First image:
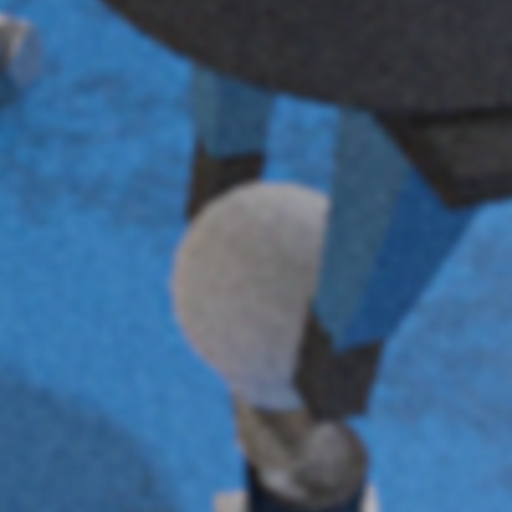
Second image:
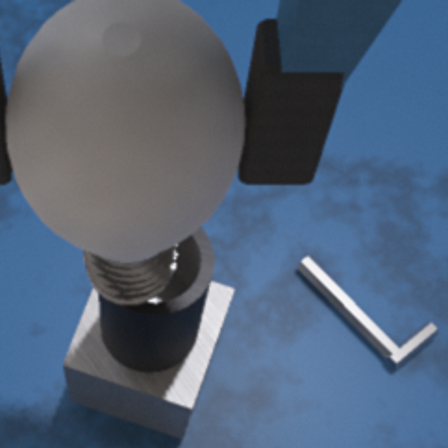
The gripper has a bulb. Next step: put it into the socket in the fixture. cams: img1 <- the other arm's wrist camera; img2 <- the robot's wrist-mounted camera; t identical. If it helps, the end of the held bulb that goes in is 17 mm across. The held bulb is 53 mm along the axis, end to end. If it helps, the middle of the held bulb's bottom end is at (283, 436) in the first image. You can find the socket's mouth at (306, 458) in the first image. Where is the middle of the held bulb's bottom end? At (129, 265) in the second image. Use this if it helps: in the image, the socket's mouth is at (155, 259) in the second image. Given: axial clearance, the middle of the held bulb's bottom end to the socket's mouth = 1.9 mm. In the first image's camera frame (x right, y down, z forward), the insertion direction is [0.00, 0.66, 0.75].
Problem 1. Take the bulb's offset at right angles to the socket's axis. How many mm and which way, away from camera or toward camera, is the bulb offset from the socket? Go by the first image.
3.3 mm away from the camera.

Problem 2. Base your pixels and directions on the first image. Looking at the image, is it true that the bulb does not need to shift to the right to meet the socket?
No

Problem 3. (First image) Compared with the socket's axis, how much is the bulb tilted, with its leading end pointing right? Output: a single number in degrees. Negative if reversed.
+3

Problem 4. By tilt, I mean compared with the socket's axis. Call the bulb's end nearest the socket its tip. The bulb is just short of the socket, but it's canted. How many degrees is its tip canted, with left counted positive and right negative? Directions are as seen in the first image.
-3°

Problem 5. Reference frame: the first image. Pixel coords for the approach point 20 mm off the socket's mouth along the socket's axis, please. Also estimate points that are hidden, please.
(309, 382)

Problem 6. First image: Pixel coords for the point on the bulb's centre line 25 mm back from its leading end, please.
(276, 337)

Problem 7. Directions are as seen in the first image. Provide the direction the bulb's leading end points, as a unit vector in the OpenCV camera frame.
[0.06, 0.66, 0.75]

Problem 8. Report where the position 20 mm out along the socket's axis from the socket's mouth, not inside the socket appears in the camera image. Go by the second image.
(160, 193)

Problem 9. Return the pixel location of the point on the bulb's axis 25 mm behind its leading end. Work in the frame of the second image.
(126, 184)

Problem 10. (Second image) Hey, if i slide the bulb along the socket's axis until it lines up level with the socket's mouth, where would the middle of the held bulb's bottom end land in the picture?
(129, 270)

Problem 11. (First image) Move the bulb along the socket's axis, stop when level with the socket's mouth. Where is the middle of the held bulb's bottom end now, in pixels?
(283, 443)

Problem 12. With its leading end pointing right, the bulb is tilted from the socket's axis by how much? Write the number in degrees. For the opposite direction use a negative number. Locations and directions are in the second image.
+2

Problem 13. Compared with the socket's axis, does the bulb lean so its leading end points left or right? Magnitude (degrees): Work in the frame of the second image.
Right, 2°
